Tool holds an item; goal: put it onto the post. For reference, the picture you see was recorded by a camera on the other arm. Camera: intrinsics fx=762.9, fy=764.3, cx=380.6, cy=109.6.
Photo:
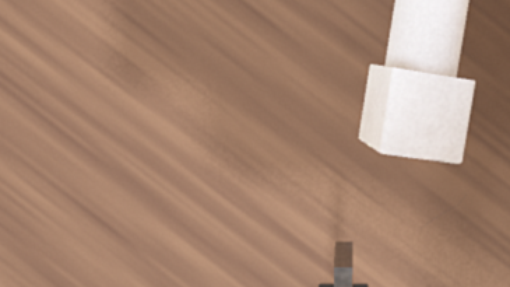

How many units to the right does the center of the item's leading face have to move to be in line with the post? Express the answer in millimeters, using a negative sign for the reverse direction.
-9
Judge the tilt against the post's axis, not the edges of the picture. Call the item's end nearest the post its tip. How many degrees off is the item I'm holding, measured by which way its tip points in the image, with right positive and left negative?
-8°
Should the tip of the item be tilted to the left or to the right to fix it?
The tip should be tilted to the right.
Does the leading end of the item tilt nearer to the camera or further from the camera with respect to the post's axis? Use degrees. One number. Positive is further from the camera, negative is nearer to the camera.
-15
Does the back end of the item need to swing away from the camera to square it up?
No
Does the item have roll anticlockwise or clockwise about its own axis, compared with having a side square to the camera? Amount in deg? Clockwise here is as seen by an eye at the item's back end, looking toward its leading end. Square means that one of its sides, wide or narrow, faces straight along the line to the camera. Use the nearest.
Anticlockwise, 16°
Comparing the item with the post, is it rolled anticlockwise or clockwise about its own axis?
Anticlockwise
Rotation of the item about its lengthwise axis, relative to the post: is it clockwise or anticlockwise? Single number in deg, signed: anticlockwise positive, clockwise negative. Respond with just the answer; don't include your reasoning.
10
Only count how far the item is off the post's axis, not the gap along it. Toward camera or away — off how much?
30 mm away from the camera.
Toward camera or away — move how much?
30 mm toward the camera.
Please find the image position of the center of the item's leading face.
x=407, y=150
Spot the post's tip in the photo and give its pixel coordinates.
x=343, y=254
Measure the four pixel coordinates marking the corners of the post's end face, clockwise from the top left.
x=335, y=241, x=353, y=241, x=352, y=267, x=333, y=267
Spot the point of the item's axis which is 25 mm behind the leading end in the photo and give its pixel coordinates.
x=431, y=5
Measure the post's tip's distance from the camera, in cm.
10.5 cm
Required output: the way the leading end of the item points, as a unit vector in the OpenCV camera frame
[-0.16, 0.99, 0.06]
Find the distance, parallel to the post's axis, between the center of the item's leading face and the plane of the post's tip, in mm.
3 mm
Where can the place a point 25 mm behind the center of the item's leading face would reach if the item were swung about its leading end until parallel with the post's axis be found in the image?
x=412, y=5
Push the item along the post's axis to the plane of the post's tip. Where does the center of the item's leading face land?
x=406, y=169
